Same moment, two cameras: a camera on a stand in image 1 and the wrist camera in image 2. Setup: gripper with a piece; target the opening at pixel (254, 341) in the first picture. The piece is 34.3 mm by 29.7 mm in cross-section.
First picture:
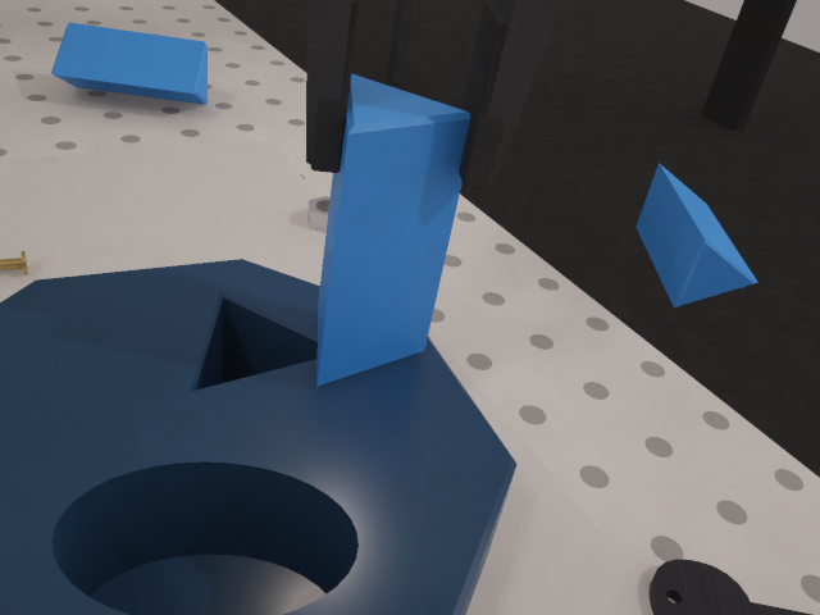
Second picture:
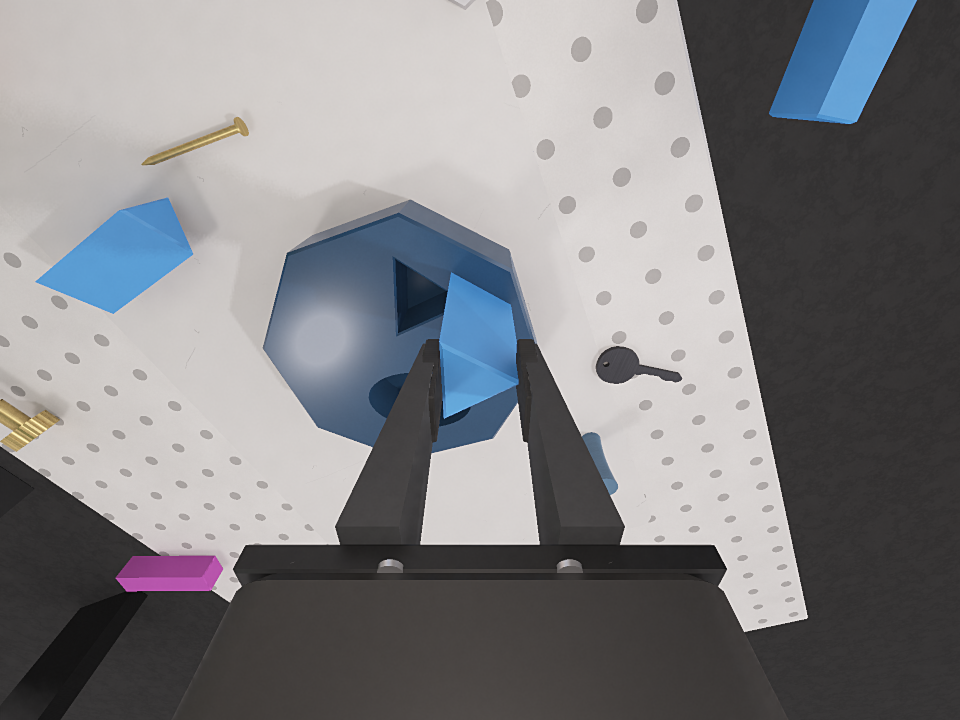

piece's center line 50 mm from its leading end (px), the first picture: (378, 187)
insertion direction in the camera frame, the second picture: [0.02, -0.52, 0.86]
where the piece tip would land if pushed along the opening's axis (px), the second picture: (471, 303)
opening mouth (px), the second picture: (419, 300)
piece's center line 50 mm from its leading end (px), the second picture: (469, 354)
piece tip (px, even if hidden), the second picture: (471, 303)
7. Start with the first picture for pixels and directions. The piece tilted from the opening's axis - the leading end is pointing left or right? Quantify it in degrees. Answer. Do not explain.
left, 1°
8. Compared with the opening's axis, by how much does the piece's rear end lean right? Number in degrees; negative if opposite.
1
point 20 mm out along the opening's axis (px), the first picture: (256, 280)
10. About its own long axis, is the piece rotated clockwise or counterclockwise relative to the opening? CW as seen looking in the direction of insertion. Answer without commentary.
counterclockwise
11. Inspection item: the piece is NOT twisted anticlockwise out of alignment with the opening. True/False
False
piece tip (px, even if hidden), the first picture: (353, 349)
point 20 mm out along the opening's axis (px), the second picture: (413, 317)
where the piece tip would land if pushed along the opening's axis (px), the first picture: (353, 350)
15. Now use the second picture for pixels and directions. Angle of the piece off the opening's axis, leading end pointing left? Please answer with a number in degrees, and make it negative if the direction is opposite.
1
